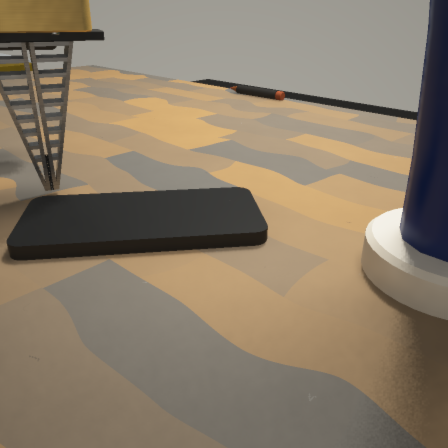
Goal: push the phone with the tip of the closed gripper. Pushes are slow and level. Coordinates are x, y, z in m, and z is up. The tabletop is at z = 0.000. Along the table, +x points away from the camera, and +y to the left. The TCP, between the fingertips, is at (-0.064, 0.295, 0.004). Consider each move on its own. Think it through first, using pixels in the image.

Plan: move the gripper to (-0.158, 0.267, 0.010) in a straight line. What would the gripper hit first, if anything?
Path of the gripper's tip: (52, 188) to (42, 243)
Height above the table: 0.004 m to 0.010 m
After 0.022 m, a finger hits the phone at (42, 196).
Answer: The phone

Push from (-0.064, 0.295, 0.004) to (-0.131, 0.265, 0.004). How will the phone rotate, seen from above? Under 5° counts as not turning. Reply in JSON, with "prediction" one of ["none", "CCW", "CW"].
Center of mass: (143, 218)
Path: (52, 188) to (63, 229)
Looking along the push, its line passes 0.049 m right of the center of mass.
Pushing on the right turns it counterclockwise.
Answer: {"prediction": "CCW"}

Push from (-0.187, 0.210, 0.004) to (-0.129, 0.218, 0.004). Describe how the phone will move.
Center of mass: (143, 218)
Path: (137, 281) to (140, 228)
Looking along the push, its line passes 0.002 m left of the center of mass.
That leaves almost no lever to turn it.
Answer: It slides along with almost no turn.

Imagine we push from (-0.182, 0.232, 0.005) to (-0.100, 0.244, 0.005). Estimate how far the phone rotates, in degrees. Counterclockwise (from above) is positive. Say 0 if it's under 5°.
Center of mass: (143, 218)
Path: (94, 275) to (108, 208)
Looking along the push, its line passes 0.023 m left of the center of mass.
Pushing on the left turns it clockwise.
Answer: -33
